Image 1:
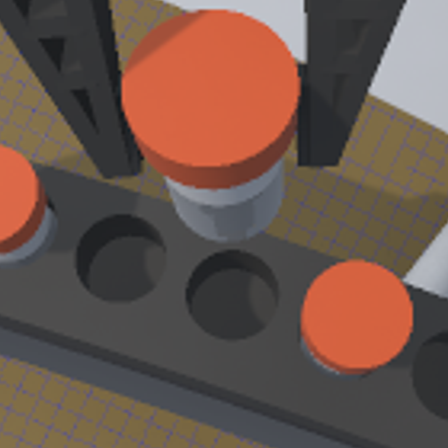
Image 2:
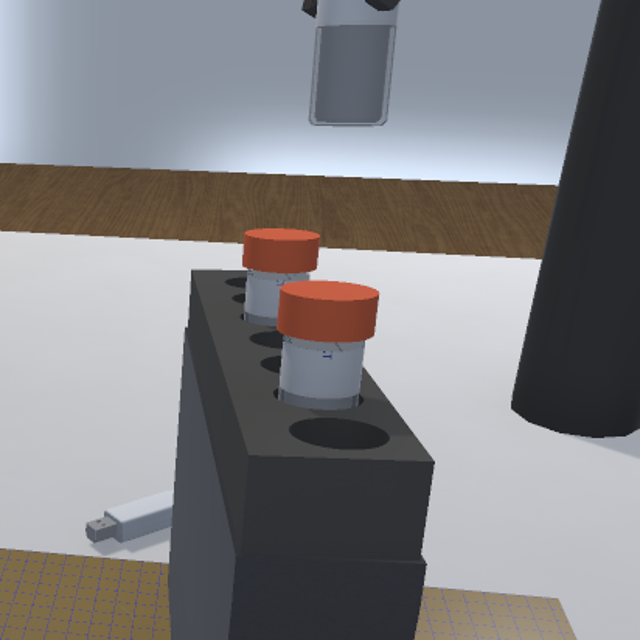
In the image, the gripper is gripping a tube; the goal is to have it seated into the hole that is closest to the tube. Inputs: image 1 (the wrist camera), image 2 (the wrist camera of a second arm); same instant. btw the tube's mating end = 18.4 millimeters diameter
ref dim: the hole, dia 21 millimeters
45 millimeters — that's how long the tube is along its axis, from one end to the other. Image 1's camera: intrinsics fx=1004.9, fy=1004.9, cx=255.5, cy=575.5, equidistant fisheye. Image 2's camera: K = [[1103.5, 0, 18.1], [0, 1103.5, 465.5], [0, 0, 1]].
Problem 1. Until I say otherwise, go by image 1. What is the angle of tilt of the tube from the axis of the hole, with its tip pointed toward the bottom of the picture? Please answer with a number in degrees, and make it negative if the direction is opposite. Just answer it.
0
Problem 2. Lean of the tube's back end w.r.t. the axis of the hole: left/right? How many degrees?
left, 2°
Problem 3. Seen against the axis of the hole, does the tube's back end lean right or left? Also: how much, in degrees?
left, 2°
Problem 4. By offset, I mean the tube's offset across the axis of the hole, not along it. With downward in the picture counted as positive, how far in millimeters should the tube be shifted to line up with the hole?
+6 mm
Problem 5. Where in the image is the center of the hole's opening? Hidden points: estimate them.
(232, 294)
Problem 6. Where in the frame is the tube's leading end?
(228, 191)
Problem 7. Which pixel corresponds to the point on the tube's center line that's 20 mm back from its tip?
(221, 151)
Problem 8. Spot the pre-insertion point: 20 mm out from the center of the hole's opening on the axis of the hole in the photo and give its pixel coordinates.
(231, 275)
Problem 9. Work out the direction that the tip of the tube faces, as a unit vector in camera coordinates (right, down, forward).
[0.02, -0.08, 1.00]
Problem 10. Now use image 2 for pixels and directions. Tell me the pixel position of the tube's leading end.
(347, 125)
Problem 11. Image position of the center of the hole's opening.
(301, 365)
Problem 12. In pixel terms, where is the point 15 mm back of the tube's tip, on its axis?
(353, 59)
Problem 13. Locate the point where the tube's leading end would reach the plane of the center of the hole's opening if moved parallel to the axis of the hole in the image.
(321, 364)
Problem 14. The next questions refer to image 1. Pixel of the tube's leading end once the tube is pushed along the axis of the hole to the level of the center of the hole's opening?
(232, 269)
